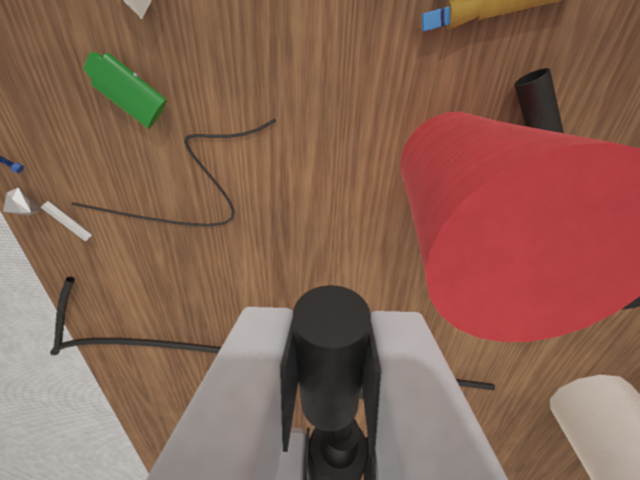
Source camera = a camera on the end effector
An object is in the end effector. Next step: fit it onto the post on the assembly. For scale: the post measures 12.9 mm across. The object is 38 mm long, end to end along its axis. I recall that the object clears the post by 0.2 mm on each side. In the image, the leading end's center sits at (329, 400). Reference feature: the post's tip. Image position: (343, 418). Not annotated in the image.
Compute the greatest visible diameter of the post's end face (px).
14 px

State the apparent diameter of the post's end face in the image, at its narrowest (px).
12 px

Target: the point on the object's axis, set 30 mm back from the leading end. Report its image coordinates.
(331, 337)

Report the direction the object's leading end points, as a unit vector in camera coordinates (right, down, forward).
[0.01, 0.79, 0.61]

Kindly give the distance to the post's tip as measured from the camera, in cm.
10.9 cm

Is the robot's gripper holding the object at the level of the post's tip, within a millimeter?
No

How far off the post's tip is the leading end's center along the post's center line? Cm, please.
0.94 cm

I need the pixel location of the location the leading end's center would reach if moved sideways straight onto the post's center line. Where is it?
(346, 402)

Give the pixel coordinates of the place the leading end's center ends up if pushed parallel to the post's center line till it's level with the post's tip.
(327, 415)

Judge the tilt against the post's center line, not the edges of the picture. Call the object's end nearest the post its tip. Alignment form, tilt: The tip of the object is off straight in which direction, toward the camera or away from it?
The tip is off straight by 2° away from the camera.

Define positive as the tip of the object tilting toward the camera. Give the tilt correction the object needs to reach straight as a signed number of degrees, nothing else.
2

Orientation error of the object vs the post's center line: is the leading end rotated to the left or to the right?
Right

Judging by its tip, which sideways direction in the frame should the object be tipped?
Left
